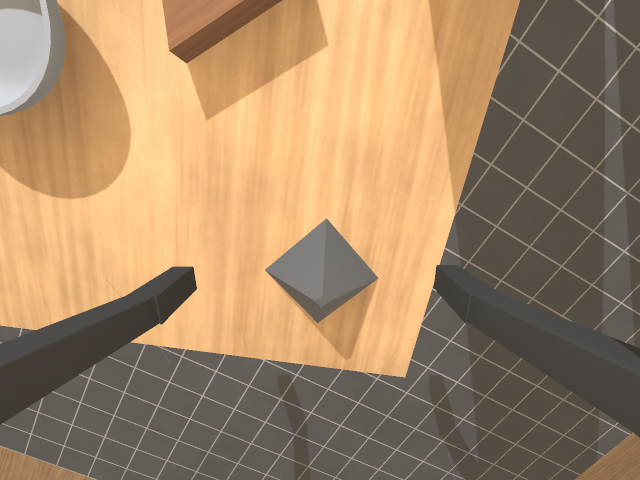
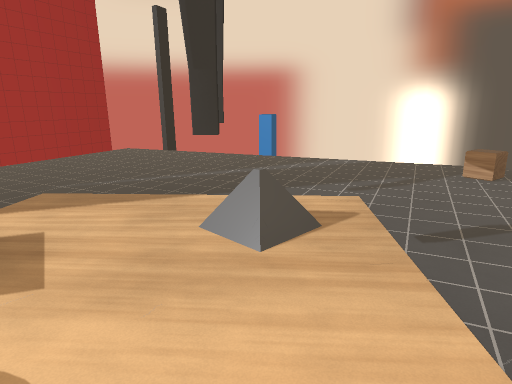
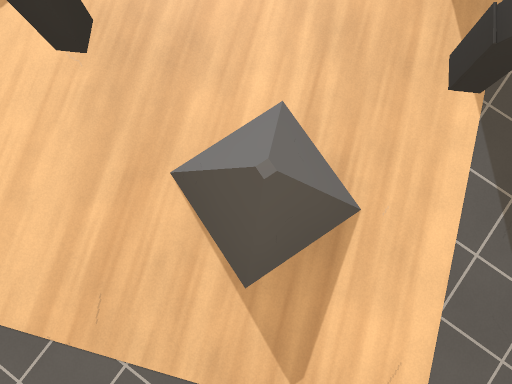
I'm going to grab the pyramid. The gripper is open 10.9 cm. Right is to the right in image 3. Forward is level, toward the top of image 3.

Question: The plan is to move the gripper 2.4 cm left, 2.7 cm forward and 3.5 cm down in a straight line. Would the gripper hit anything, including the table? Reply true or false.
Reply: false
